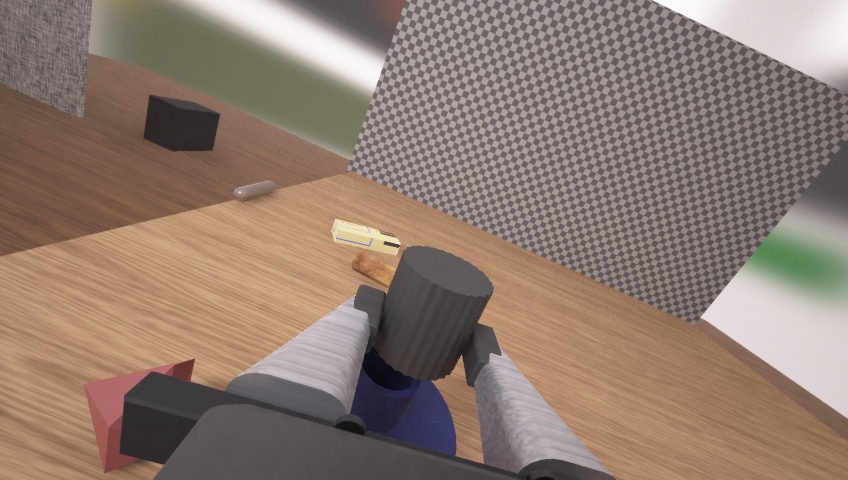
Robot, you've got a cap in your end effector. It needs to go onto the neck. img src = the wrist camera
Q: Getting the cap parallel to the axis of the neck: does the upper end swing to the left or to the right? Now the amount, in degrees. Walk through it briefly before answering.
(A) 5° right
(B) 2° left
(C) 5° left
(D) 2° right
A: Bottom at (414, 345)
30 mm back along its center line: (447, 271)
If it were straight, that would be at (451, 272)
The difference has a component of 3.9 px to the left
At about 3.17 px/mm, that's 3.9 / 3.17 = 1.2 mm
Its upper end leans asin(1.2 / 30) = 2° that way, so its bottom points to the right
Final answer: D
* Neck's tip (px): (389, 366)
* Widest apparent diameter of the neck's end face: 68 px
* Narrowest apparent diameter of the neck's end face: 47 px
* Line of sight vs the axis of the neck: 51°
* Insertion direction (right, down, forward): [-0.40, 0.87, 0.30]
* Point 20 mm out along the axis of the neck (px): (411, 321)
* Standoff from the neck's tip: 10.9 mm
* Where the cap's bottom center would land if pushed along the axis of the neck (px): (402, 369)
